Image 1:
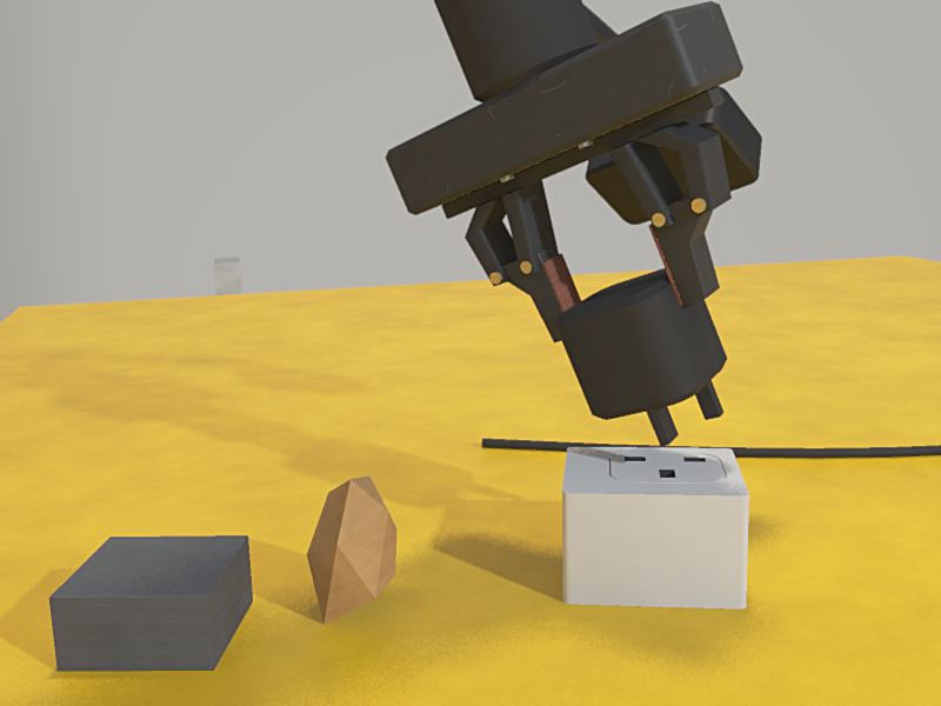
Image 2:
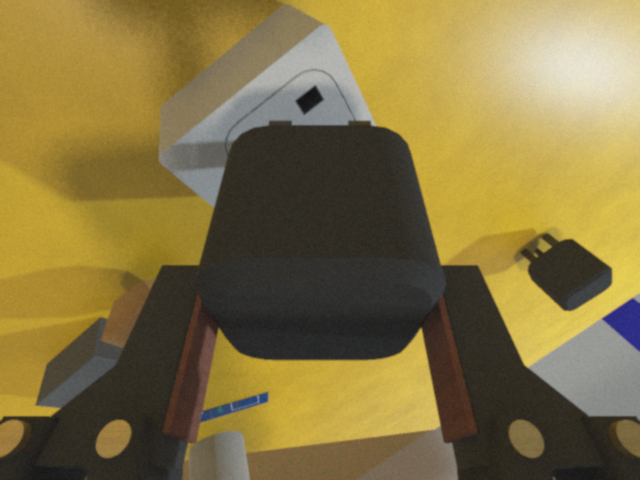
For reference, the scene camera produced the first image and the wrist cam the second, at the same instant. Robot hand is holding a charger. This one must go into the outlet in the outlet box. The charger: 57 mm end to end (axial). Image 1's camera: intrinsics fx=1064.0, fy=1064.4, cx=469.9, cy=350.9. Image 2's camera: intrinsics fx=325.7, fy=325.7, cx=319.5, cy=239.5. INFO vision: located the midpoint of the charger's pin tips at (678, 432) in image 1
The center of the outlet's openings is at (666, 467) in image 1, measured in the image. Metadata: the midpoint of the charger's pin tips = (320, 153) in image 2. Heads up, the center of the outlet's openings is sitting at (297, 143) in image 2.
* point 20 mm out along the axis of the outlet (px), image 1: (666, 414)
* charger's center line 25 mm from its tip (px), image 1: (653, 370)
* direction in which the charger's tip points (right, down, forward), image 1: [0.39, 0.91, 0.12]
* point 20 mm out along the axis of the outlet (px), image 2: (316, 173)
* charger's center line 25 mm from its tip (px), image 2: (320, 214)
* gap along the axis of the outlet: 13.0 mm
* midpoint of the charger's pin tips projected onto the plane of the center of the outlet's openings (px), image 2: (307, 135)
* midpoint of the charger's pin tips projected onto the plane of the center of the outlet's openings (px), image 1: (677, 467)
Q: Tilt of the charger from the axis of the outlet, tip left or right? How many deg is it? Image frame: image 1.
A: 21° right
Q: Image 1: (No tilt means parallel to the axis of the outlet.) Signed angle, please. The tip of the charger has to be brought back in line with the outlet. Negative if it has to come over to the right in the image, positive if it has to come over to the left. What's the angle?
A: 21°
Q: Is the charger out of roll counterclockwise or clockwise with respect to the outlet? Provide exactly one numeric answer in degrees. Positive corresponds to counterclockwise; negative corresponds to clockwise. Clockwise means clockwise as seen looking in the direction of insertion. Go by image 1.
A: -29
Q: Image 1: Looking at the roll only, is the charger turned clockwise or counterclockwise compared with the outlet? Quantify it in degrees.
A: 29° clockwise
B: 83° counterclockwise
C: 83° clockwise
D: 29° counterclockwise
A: A
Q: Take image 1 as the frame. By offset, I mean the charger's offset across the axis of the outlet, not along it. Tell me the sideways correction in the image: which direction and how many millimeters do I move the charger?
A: Left, 4.3 mm
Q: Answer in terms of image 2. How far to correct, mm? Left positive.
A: 3.5 mm
